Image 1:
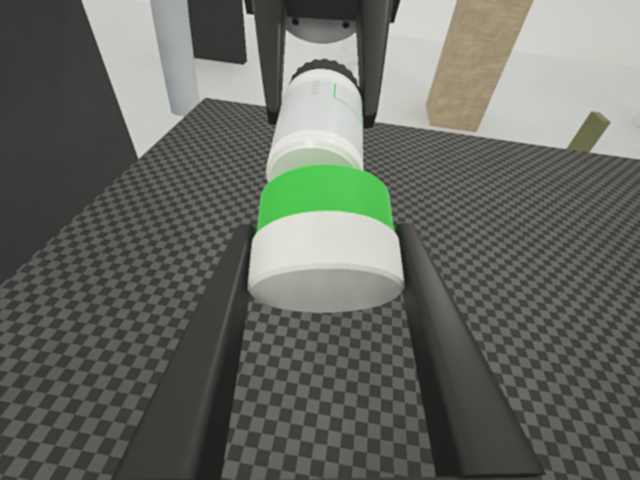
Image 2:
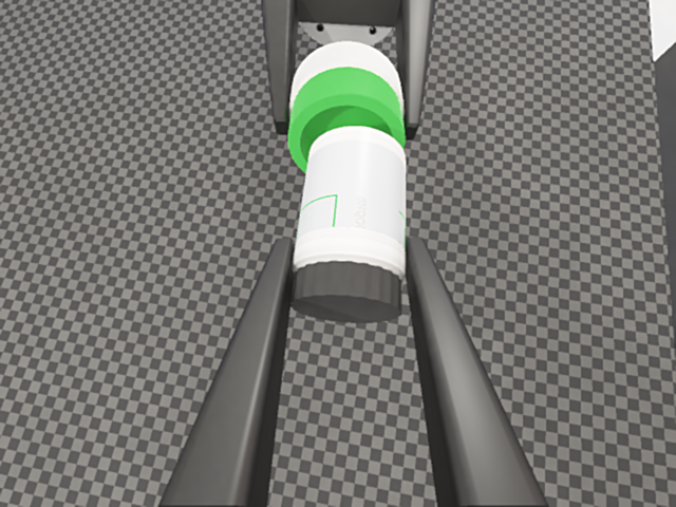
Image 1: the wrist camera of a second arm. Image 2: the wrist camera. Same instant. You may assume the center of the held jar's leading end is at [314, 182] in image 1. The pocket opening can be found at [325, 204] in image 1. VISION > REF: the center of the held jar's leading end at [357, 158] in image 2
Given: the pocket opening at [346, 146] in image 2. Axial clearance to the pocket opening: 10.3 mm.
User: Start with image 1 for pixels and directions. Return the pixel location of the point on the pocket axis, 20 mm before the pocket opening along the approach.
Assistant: [324, 168]

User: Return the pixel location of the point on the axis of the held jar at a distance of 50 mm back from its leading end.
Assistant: [321, 117]

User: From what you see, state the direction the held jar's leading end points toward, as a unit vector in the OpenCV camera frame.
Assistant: [-0.06, 0.80, -0.59]

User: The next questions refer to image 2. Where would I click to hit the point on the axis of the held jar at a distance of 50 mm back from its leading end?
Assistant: [349, 256]

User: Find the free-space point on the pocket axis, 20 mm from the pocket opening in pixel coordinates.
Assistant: [346, 176]

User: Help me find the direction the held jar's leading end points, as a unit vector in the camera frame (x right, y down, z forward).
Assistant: [0.08, -0.90, 0.42]

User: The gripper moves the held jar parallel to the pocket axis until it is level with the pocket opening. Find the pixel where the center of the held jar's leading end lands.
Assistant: [356, 143]

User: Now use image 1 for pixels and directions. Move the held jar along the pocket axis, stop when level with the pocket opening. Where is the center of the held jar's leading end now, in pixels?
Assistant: [314, 202]

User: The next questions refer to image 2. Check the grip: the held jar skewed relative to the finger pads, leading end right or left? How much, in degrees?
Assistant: Right, 5°

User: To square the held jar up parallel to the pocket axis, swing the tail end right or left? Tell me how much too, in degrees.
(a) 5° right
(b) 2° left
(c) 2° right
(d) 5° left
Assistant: a

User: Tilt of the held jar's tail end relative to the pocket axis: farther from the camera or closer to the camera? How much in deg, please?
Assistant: Farther, 9°
